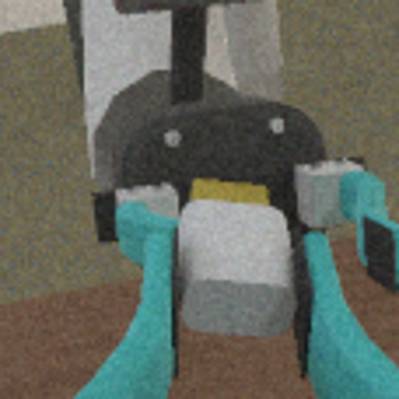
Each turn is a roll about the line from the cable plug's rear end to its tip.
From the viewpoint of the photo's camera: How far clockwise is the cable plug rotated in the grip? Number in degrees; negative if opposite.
7.0

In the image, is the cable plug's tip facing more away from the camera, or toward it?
Away
